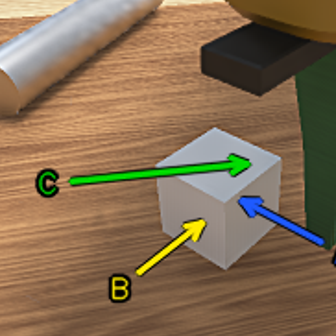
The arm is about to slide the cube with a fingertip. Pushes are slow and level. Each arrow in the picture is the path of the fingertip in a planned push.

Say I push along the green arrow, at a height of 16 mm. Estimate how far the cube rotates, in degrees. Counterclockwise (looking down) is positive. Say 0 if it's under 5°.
-35
